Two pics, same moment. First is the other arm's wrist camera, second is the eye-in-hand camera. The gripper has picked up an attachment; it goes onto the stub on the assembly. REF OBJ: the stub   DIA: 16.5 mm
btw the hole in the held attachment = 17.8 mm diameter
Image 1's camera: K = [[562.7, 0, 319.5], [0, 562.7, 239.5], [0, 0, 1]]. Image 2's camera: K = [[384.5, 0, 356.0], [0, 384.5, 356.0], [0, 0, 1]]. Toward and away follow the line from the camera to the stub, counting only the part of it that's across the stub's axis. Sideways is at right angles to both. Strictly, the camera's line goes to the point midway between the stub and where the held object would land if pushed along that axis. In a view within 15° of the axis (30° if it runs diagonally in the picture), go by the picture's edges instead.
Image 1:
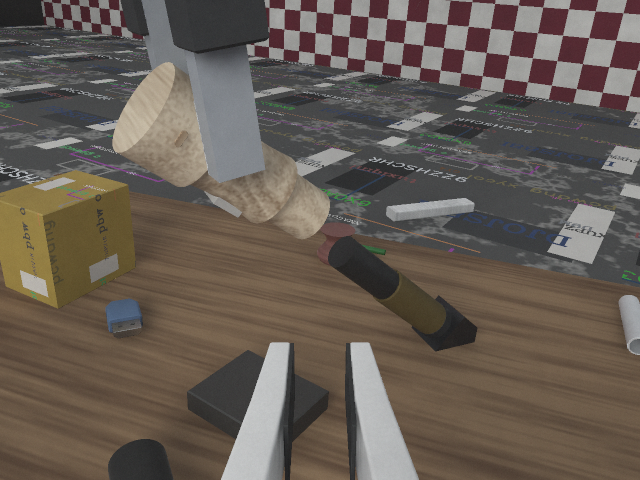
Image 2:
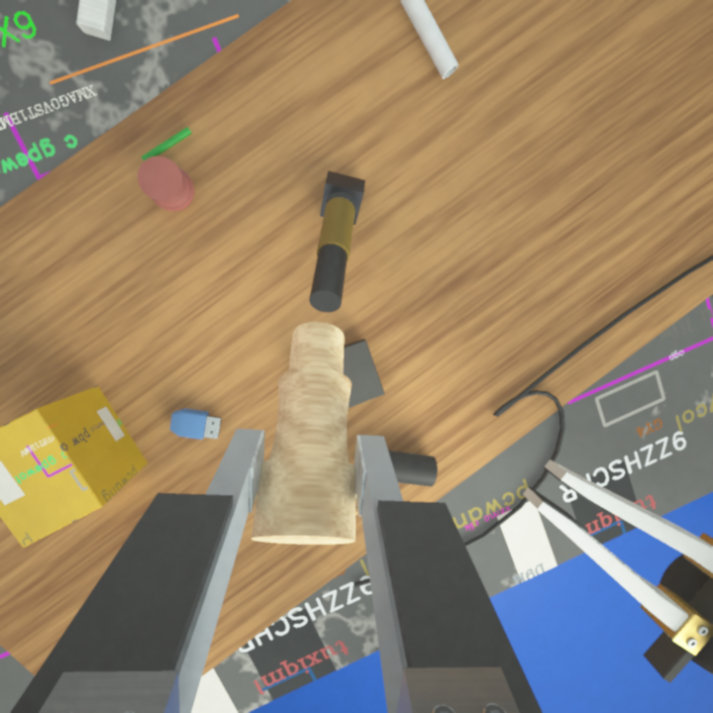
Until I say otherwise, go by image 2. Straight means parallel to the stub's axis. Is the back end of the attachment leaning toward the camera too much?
No
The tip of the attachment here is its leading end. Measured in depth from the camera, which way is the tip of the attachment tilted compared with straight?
Toward the camera
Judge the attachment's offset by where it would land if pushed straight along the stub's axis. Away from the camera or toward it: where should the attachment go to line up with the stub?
Away from it
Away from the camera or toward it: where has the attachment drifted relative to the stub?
Toward it
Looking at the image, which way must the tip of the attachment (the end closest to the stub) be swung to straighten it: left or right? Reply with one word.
right
